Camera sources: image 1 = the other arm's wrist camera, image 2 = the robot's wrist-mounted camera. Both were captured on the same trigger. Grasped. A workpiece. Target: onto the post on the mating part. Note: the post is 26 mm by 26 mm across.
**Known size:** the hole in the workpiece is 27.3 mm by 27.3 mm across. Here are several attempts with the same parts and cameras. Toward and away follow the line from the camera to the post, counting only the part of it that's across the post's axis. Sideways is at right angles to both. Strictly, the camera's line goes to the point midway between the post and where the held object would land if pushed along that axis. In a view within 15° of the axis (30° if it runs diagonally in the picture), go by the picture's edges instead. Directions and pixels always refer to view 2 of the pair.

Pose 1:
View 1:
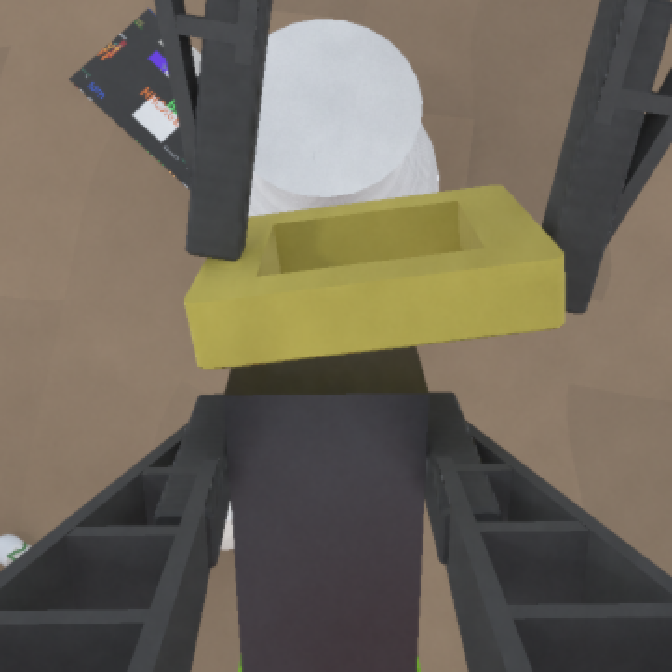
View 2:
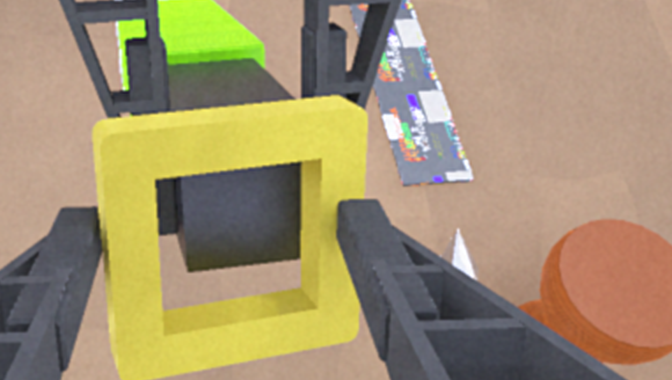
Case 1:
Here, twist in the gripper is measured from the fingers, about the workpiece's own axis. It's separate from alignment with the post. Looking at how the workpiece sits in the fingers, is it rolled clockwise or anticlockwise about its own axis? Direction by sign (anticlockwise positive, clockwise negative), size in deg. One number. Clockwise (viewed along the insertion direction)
0.0

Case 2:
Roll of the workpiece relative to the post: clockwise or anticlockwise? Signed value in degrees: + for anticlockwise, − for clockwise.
-1.3

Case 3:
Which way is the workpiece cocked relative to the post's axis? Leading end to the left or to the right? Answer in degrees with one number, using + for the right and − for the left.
-6.6

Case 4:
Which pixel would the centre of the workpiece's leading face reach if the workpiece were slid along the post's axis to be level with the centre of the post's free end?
[218, 209]

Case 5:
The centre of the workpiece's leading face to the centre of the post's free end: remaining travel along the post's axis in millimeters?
8.7 mm

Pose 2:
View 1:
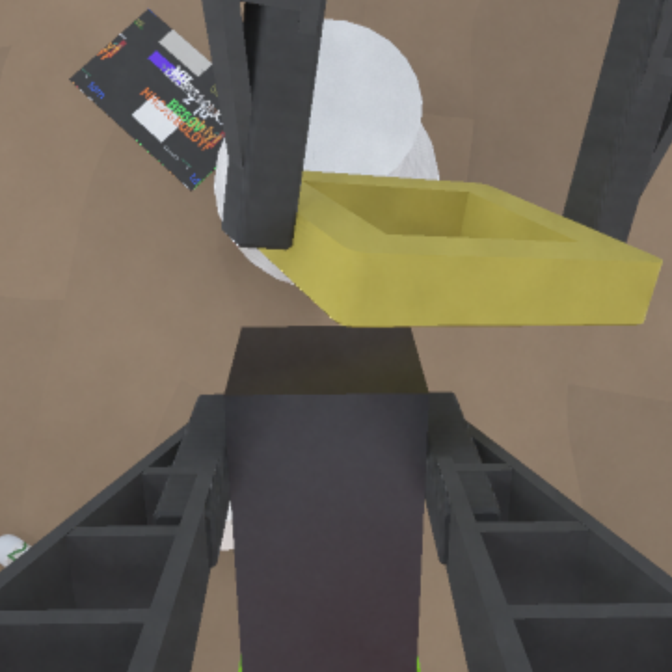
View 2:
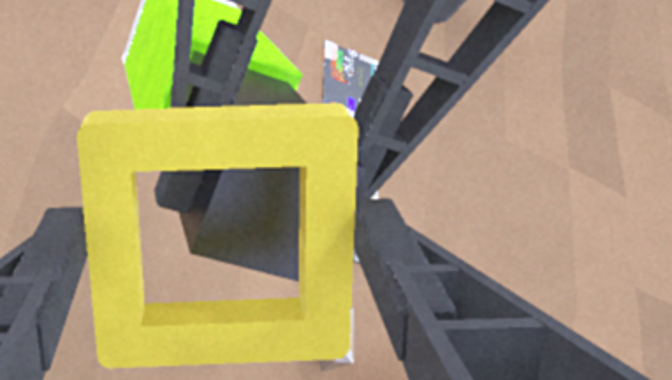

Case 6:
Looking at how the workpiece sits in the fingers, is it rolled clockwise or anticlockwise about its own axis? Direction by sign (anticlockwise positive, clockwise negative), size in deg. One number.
+0.1

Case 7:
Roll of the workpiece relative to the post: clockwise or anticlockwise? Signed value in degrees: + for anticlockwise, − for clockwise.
+21.9

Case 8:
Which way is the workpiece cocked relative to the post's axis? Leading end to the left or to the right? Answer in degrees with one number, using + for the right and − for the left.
+5.9

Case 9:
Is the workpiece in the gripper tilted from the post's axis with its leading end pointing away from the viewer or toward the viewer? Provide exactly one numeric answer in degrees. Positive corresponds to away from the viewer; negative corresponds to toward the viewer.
+6.1

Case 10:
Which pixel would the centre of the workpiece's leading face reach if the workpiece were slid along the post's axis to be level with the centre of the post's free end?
[209, 201]

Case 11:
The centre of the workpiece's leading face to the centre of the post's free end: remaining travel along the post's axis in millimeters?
11.8 mm

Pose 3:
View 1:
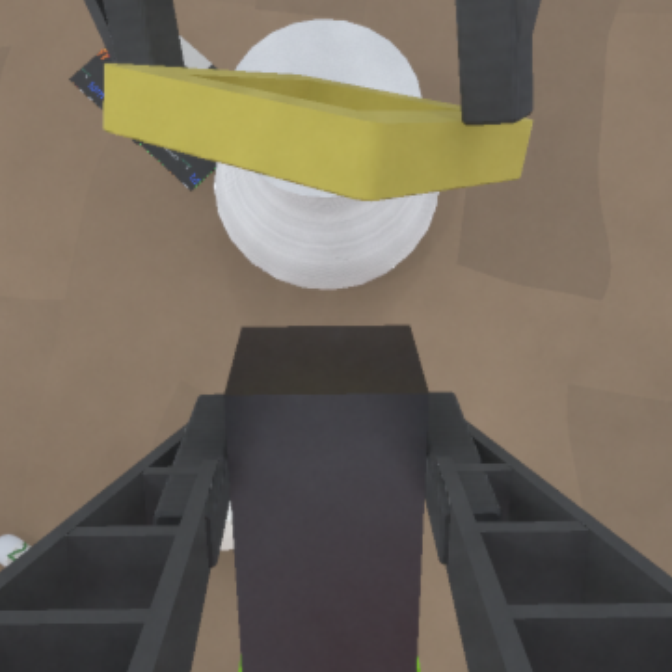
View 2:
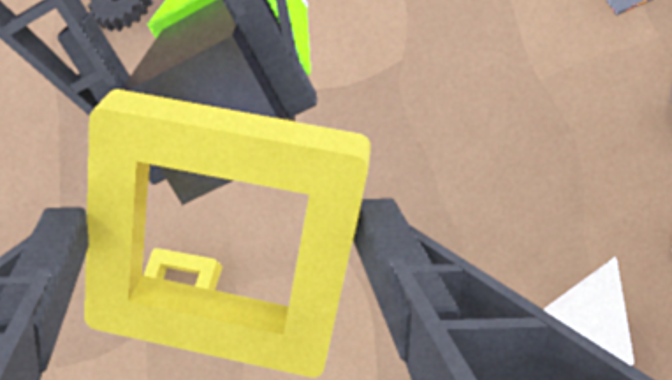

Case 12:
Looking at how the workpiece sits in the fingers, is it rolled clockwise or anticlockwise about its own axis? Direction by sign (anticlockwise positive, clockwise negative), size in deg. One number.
-7.5

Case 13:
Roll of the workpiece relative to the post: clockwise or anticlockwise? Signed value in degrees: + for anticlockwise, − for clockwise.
-35.8

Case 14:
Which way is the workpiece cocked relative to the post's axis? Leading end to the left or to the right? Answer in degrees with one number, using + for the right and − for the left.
+6.0

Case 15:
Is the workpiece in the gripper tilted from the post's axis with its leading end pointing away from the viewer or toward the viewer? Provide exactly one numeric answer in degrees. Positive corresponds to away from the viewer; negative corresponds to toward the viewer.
-5.6

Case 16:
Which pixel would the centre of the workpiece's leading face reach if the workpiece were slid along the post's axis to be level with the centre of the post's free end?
[233, 169]

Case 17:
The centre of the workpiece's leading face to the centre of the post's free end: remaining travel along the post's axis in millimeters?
25.7 mm
